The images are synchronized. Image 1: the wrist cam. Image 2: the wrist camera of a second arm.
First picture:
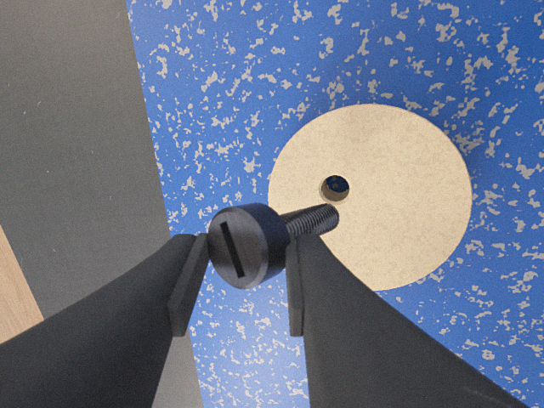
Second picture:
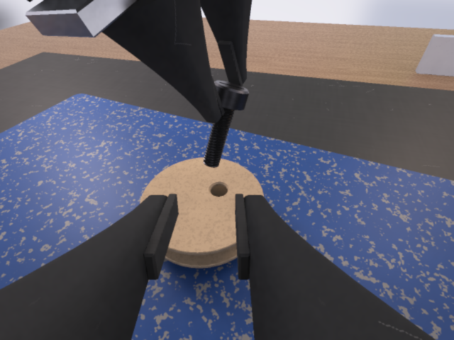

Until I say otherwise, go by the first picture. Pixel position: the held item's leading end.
[327, 217]
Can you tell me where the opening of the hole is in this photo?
[335, 189]
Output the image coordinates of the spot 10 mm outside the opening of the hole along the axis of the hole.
[332, 196]
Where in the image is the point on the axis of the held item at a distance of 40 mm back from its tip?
[250, 243]
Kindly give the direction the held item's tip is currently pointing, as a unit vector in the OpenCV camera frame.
[0.60, -0.12, 0.79]
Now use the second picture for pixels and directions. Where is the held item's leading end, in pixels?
[210, 163]
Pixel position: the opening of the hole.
[218, 189]
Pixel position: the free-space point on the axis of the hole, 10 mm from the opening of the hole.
[218, 177]
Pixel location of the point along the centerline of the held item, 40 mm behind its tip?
[228, 97]
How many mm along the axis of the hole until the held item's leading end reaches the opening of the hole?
19 mm
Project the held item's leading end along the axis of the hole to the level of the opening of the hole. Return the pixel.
[212, 186]
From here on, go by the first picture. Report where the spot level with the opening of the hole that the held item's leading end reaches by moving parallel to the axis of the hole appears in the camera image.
[333, 201]
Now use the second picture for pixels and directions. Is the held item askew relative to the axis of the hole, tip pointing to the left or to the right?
Left
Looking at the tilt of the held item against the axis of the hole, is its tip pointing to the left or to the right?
Left
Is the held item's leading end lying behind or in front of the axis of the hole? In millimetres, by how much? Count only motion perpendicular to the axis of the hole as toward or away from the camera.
Behind, 3 mm
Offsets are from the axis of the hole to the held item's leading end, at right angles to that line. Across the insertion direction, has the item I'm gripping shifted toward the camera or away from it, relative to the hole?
It has shifted away from the camera.
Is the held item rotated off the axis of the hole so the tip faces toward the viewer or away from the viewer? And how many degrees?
Toward, 13 degrees
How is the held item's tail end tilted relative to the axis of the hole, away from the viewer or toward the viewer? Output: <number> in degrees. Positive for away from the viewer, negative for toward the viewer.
13
